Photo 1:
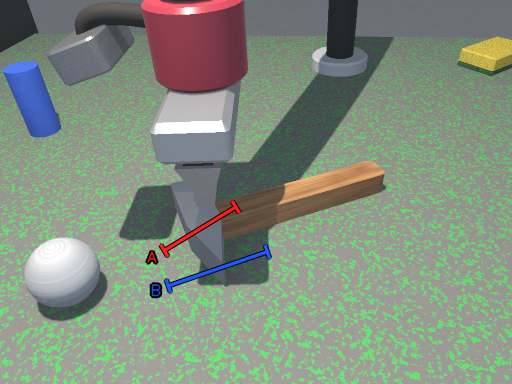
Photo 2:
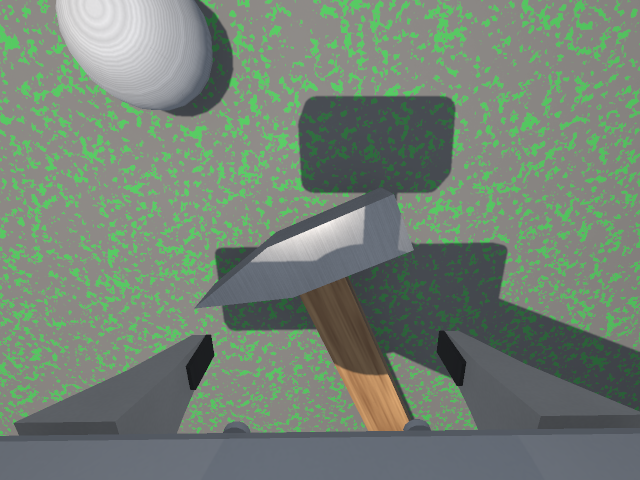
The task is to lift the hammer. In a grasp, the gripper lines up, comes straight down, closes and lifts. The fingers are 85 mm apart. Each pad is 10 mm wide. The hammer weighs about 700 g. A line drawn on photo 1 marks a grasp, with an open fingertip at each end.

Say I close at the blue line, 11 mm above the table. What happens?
It swings in the fingers, since they grip too far from its center of mass.
